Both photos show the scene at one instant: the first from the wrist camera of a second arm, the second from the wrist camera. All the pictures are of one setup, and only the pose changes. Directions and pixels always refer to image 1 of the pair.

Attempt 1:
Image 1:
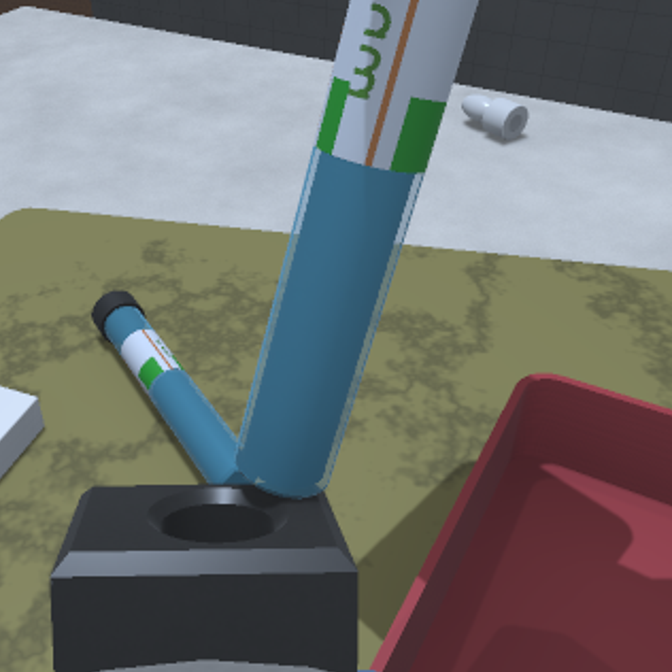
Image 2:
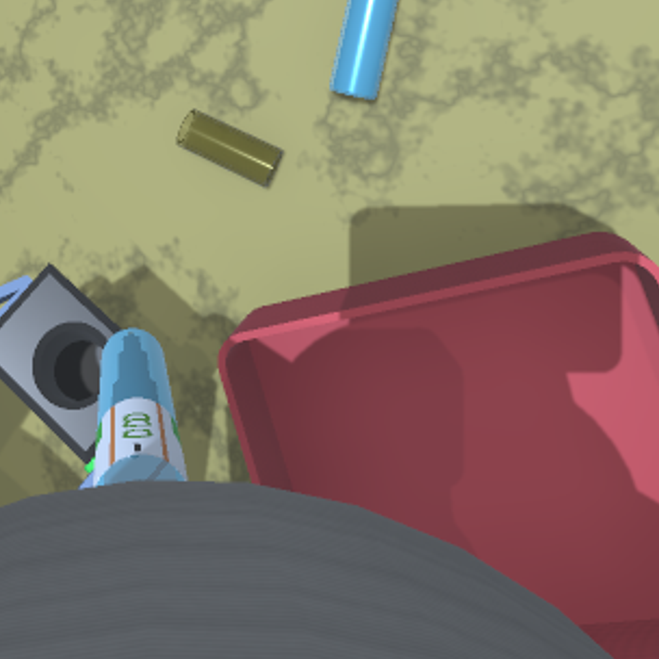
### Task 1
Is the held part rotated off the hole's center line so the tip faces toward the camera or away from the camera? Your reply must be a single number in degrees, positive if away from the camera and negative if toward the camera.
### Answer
13
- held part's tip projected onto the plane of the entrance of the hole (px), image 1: (280, 486)
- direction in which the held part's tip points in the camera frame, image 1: [-0.20, 0.91, 0.36]
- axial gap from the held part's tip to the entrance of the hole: 2 mm

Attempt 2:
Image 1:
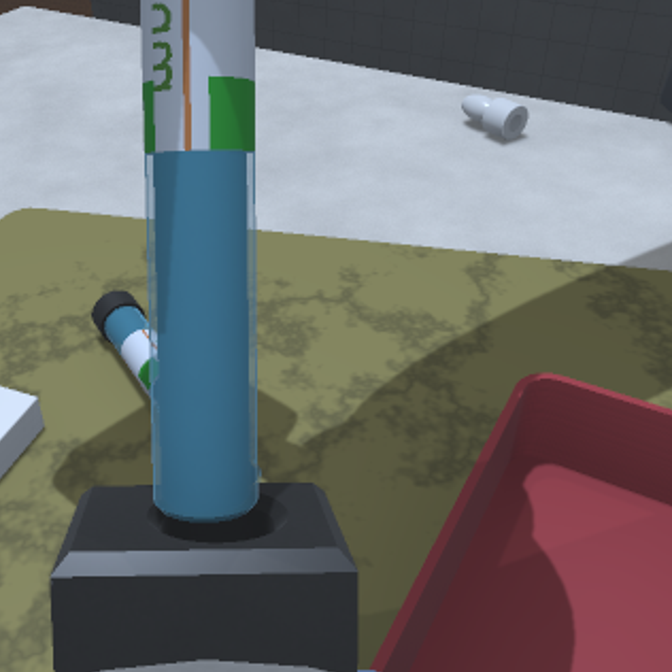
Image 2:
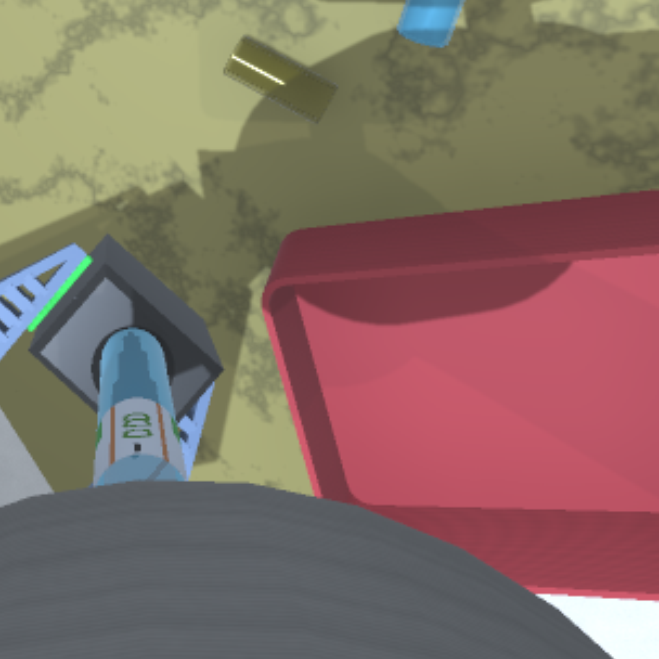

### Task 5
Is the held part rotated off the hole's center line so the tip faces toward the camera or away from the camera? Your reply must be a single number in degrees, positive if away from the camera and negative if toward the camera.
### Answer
0
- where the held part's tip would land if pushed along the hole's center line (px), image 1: (205, 508)
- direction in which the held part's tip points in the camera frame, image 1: [0.02, 0.99, 0.14]
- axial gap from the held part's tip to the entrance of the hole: 1 mm

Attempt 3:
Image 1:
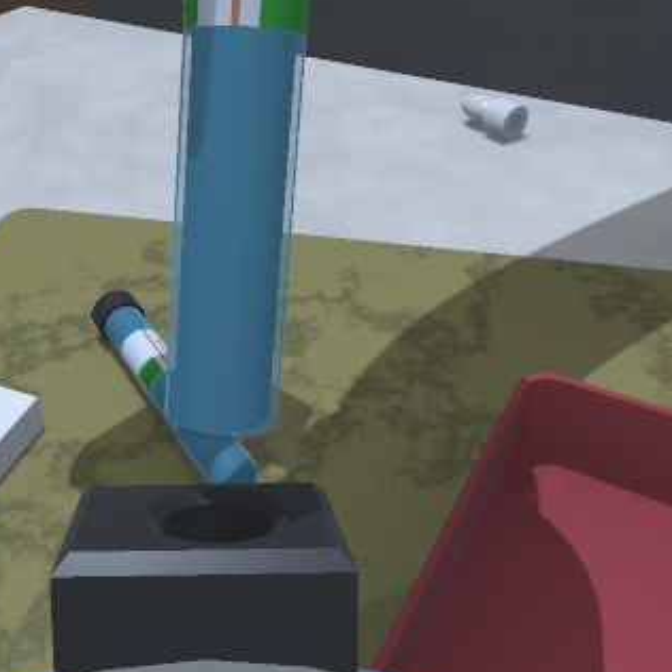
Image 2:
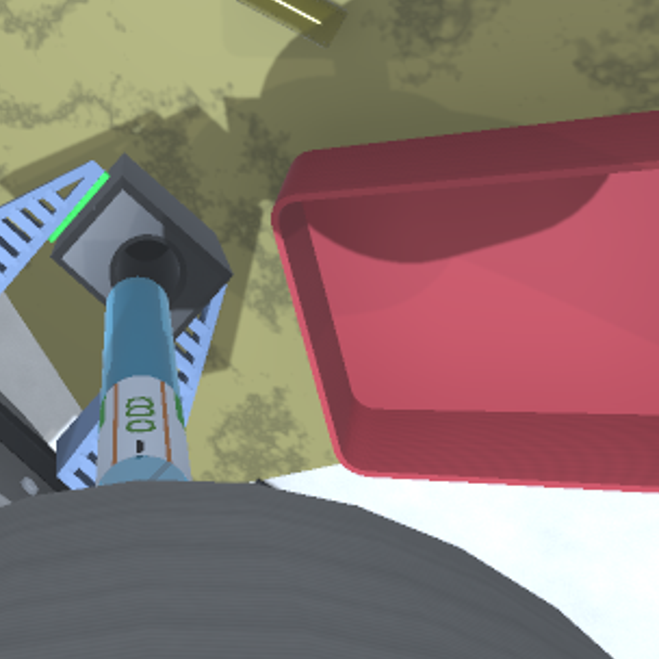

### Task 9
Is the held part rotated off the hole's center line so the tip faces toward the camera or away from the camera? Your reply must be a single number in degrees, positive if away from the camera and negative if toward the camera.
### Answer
4
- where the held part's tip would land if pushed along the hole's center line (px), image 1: (221, 526)
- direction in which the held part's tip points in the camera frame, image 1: [-0.05, 0.98, 0.20]
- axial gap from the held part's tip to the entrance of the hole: 15 mm

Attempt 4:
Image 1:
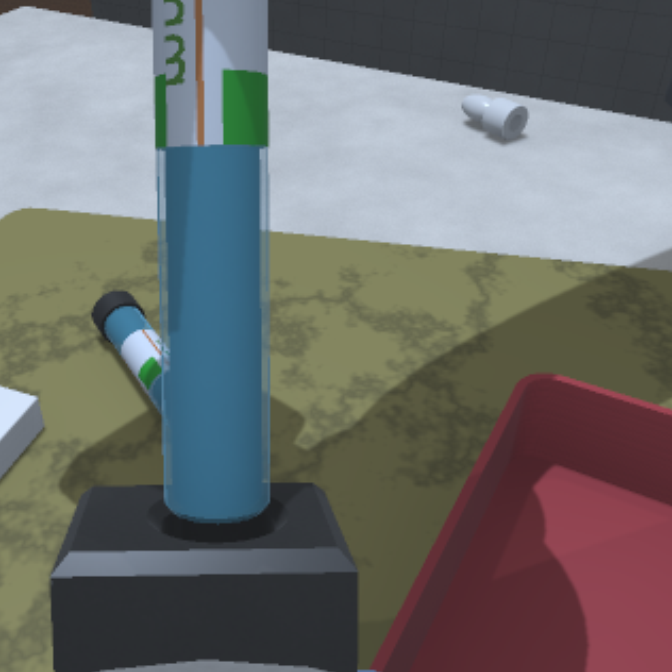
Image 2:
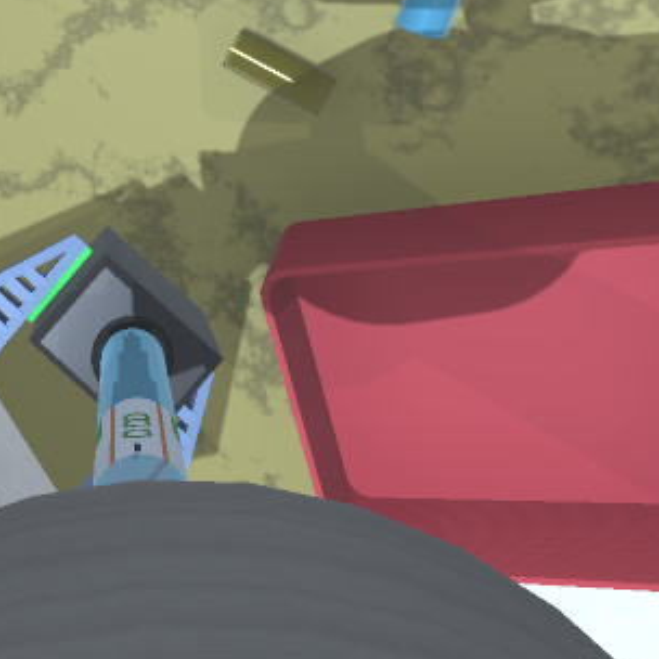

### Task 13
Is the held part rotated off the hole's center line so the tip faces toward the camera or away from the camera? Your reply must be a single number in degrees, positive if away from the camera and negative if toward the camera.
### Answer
0
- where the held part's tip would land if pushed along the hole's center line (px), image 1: (217, 513)
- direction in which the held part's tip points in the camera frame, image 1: [0.02, 0.99, 0.14]
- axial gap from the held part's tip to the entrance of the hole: 1 mm

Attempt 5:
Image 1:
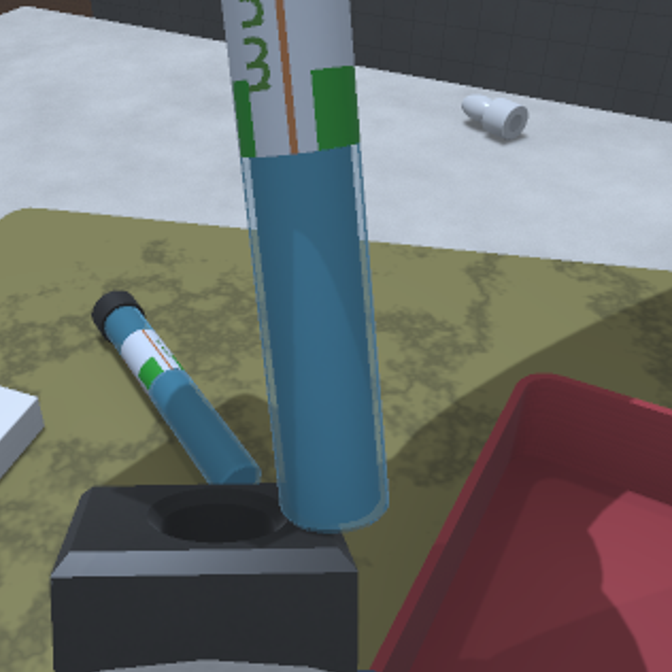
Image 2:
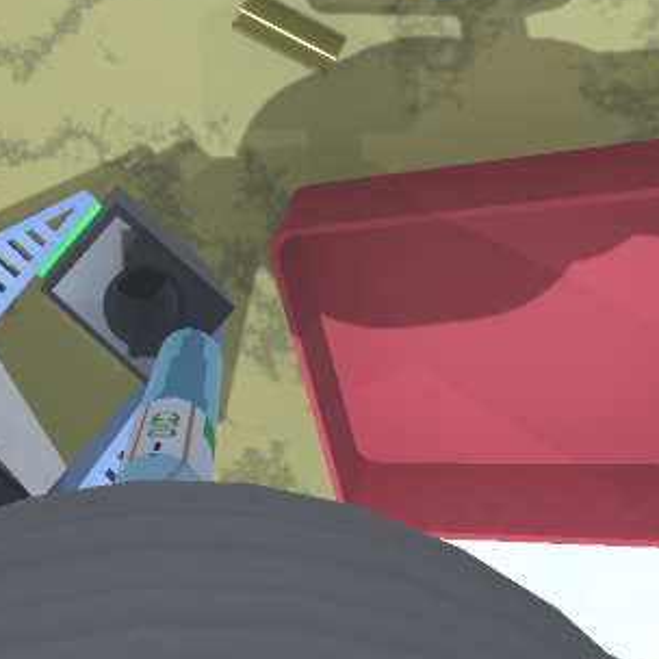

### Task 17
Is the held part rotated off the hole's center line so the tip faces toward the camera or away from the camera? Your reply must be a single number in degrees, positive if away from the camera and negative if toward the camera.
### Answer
6
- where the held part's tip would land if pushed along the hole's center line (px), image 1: (334, 516)
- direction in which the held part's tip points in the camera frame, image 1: [0.13, 0.96, 0.23]
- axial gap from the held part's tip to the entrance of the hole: 1 mm

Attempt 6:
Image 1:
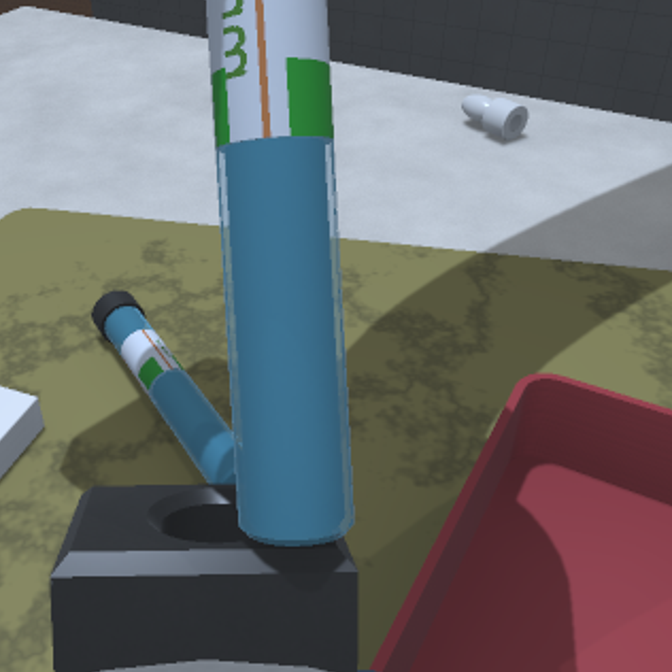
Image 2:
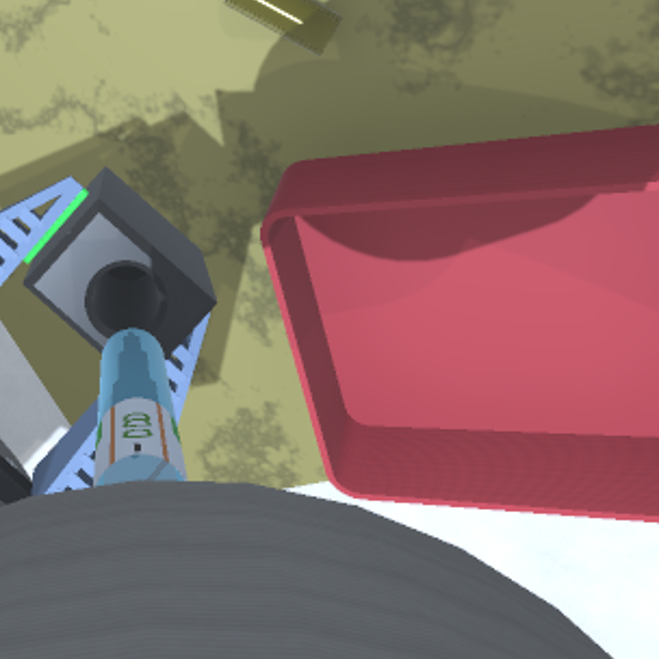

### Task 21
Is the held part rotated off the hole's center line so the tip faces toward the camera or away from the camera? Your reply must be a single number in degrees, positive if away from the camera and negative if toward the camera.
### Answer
-5
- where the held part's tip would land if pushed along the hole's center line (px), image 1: (296, 538)
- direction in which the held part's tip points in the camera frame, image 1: [0.06, 1.00, 0.05]
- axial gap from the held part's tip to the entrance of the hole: 1 mm
